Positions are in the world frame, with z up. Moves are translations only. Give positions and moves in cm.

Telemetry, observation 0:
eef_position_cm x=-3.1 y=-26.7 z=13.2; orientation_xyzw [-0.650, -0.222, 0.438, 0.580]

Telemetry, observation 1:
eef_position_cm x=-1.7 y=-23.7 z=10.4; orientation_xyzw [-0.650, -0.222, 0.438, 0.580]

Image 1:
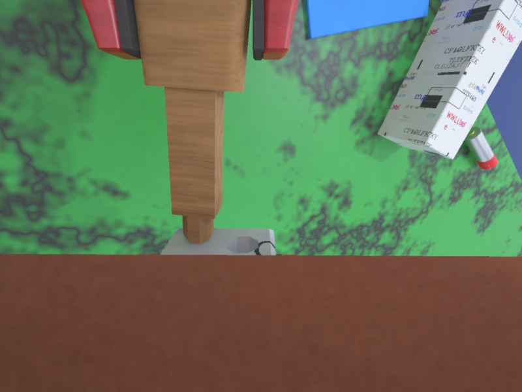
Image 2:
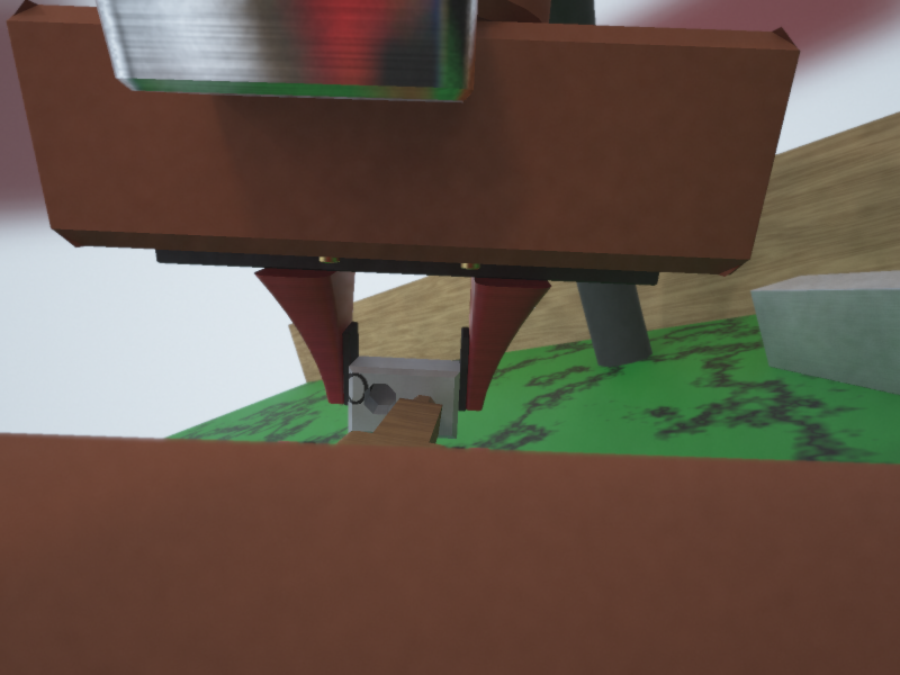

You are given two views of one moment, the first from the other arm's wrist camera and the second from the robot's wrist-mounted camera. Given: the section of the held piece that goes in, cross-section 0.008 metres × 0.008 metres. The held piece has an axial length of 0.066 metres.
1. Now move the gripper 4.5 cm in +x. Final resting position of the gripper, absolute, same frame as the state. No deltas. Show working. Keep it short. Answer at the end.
Now at x=-1.7 y=-23.7 z=10.4
Move by x=4.5 y=0.0 z=0.0
x: -1.7 + 4.5 = 2.8
y: -23.7 + 0.0 = -23.7
z: 10.4 + 0.0 = 10.4
Final answer: x=2.8 y=-23.7 z=10.4
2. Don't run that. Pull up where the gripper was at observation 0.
x=-3.1 y=-26.7 z=13.2
